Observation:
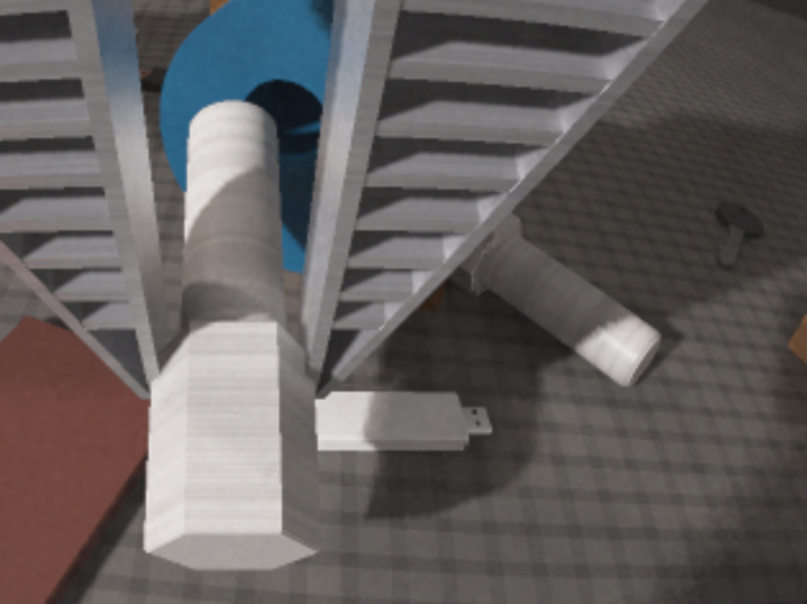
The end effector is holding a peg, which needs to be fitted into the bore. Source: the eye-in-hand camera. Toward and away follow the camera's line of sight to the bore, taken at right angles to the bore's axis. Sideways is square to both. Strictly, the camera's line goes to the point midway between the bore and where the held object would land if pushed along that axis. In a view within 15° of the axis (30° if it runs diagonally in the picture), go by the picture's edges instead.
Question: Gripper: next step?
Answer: Swing the peg's rear end 27° left and 6° toward the camera, pivoting on its leading end. Shift the peg 7.1 mm right and 5.6 mm toward the camera. Then slide it straight in.
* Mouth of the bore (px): (284, 121)
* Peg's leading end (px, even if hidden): (233, 128)
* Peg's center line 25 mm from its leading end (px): (233, 226)
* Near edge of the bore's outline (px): (309, 90)
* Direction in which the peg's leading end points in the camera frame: [0.00, -0.88, 0.47]
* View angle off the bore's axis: 30°
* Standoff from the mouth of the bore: 5.3 mm
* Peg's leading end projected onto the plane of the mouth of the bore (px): (242, 118)
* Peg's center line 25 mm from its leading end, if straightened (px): (182, 187)
